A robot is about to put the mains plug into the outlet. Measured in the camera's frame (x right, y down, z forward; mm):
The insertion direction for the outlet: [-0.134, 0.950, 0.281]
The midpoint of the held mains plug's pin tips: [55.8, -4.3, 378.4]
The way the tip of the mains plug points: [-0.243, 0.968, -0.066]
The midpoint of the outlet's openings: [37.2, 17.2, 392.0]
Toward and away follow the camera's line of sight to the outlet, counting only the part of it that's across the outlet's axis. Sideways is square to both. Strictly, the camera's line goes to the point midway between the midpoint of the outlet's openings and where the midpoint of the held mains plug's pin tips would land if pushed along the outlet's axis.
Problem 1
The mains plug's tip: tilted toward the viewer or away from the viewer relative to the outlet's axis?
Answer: Toward
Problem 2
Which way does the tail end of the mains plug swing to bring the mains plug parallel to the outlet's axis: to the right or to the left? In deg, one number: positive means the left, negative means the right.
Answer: 4
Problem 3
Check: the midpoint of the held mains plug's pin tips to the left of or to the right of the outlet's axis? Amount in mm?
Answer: 16.1 mm right
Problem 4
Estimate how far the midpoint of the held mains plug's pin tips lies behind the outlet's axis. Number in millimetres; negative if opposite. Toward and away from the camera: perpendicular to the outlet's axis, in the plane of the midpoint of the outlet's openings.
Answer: -4.3
